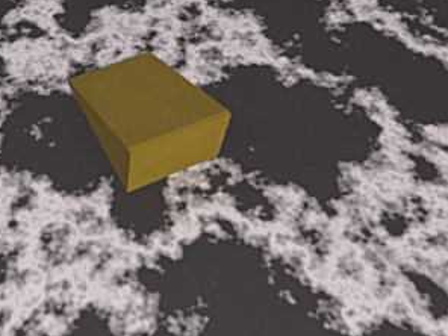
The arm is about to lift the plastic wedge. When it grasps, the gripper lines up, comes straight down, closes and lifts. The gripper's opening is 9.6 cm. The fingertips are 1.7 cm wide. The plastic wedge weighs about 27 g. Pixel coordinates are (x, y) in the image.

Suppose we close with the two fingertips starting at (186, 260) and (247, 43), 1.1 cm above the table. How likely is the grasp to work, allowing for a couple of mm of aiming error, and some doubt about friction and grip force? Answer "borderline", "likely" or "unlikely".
unlikely
